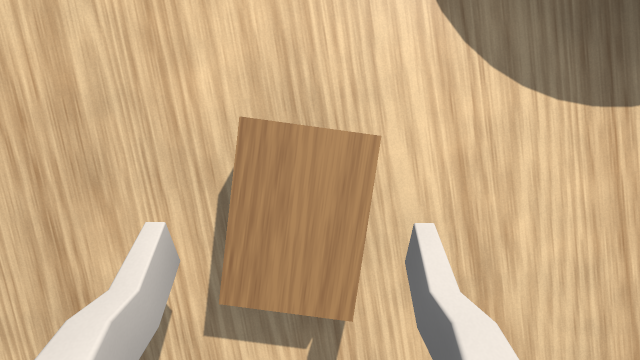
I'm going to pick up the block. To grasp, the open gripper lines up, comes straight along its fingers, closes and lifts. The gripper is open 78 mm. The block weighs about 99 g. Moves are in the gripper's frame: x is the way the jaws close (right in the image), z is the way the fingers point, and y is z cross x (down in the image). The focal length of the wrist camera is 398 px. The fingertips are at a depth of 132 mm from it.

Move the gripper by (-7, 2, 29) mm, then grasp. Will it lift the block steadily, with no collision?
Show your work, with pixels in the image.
Open fingertips: (177, 188) and (378, 189)
Their height above the table: 36 mm
Way in: clear.
The fingers overlap it by 20 mm from their tips.
Width at the pads: 51 mm
Once gripped, the pads press on it head-on.
Weight: about 99 g
Center of mass: (301, 209)
The pads can hold that.
Answer: Yes

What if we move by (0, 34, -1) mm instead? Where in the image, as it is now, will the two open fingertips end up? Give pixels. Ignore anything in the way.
(194, 302) and (396, 303)

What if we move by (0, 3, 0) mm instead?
(175, 248) and (407, 249)

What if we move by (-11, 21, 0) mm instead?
(156, 278) and (369, 279)
